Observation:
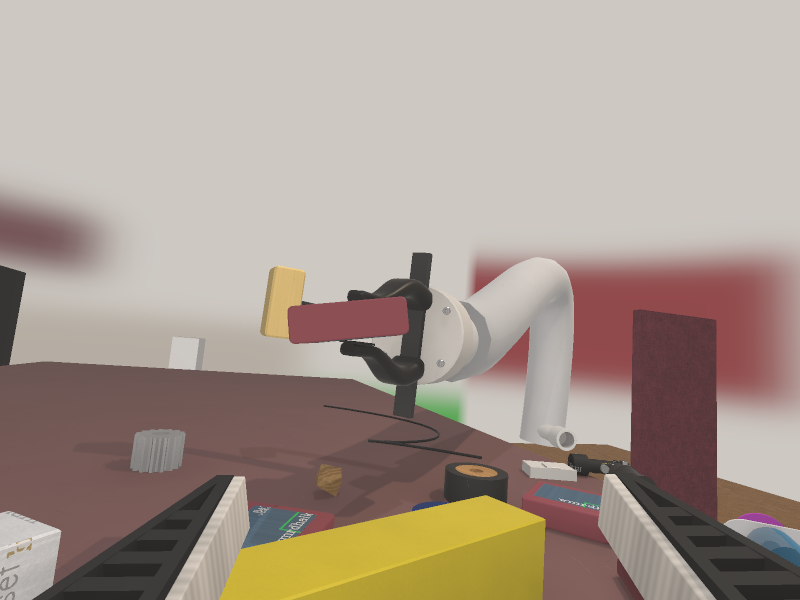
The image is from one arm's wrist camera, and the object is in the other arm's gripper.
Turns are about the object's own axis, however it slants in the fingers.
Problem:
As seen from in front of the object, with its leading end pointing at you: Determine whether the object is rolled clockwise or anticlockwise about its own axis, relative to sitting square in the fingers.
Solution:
anticlockwise

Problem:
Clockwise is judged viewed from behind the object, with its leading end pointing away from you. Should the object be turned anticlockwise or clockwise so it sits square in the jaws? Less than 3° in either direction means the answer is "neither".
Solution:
anticlockwise

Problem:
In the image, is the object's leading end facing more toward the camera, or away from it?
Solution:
toward
